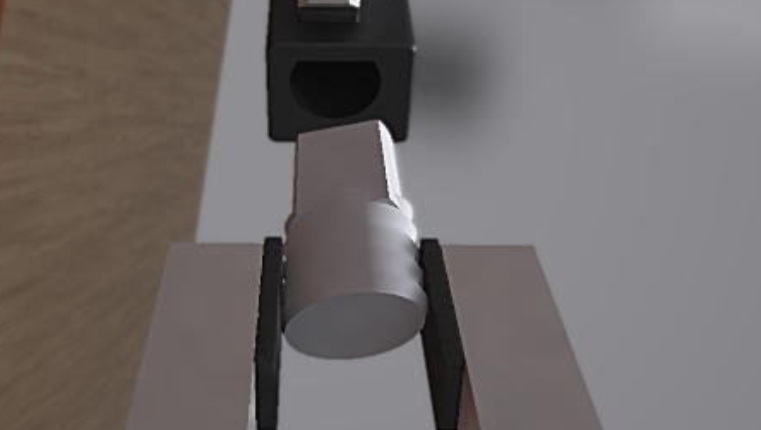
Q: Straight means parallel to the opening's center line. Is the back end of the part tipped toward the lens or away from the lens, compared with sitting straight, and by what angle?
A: Toward the lens, 11.4°

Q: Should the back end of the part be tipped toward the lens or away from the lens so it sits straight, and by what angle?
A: Away from the lens, 11.4°

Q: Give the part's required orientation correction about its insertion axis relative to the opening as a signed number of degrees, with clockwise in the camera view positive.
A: 12.3°

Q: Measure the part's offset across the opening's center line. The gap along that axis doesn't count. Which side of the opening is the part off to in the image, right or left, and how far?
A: Right, 1.0 mm

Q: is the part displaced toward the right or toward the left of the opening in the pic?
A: toward the right

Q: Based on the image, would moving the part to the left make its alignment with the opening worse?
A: No

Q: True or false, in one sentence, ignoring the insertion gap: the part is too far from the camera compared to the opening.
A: False, it is not too far from the camera.

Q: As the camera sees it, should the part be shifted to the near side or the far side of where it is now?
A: the far side
